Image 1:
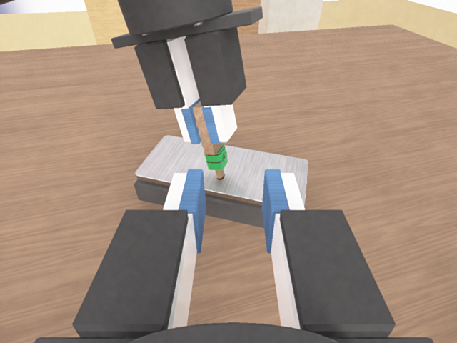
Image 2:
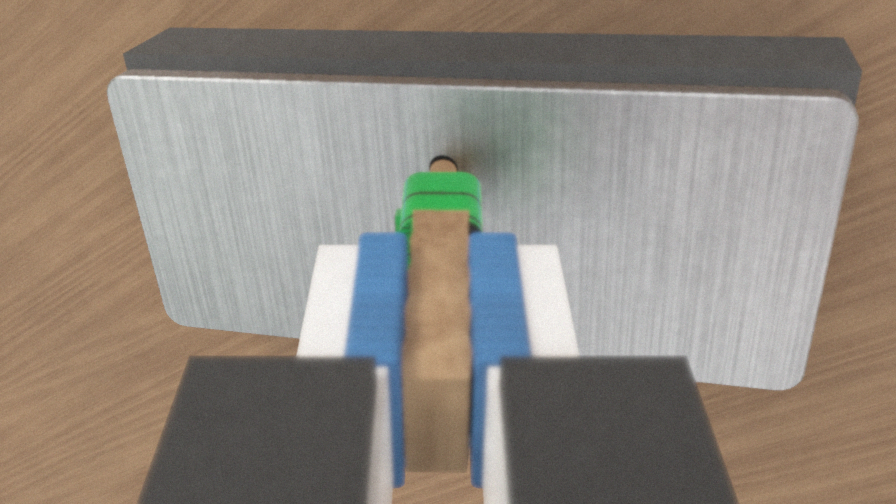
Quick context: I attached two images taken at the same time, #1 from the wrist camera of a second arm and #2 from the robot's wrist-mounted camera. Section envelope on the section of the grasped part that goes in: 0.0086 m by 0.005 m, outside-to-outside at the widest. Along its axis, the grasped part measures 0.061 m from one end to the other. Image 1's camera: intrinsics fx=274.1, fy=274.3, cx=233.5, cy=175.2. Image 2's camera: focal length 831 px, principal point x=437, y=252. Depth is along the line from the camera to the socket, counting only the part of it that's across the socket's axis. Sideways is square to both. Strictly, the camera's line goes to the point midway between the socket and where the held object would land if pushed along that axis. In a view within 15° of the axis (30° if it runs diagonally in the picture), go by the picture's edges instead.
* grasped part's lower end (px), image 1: x=220, y=175
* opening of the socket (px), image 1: x=220, y=176
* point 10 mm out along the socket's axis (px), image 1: x=220, y=166
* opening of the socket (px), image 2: x=444, y=177
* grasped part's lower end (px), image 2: x=443, y=179
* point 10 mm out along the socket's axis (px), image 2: x=430, y=201
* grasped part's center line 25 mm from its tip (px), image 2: x=440, y=258
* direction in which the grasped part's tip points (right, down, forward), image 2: [0.02, -0.59, 0.81]
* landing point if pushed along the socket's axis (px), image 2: x=444, y=177
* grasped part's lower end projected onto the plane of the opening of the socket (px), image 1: x=220, y=176
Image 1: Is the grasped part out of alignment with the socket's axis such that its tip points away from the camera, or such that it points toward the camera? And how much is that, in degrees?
9° toward
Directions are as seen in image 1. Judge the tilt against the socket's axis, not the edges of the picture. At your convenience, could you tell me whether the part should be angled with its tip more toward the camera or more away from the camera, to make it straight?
Away
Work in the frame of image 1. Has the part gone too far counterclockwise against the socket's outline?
No
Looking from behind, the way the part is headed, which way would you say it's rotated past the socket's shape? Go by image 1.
Clockwise.
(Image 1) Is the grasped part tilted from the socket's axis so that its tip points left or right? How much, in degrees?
10° right
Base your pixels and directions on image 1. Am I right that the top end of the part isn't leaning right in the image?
Yes
